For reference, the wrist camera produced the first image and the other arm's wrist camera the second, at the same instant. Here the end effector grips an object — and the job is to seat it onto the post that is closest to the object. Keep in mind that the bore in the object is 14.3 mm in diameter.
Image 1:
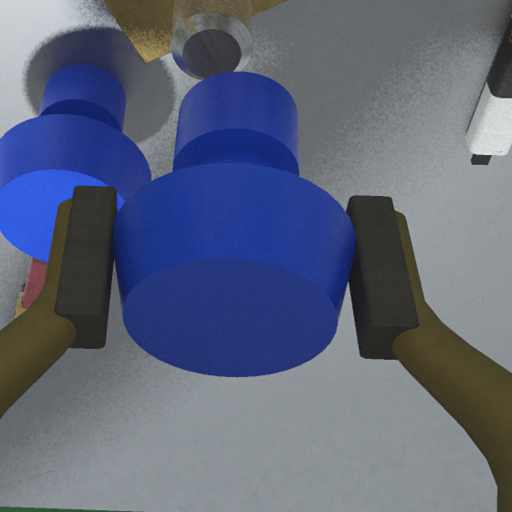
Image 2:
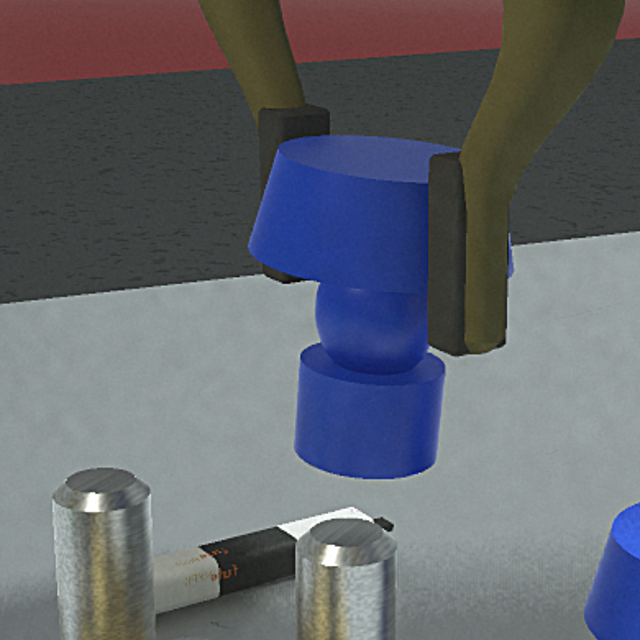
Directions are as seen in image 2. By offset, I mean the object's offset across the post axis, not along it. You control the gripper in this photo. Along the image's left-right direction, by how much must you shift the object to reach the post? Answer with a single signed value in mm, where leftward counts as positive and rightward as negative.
+2.5 mm
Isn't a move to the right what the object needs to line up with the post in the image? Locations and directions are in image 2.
No
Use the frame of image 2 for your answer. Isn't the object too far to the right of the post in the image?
Yes
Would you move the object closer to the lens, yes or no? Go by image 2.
Yes
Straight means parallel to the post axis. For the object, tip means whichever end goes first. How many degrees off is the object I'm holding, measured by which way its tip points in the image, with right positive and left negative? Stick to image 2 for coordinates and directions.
-4°
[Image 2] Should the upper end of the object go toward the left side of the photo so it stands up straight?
Yes
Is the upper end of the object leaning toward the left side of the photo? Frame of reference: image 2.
No
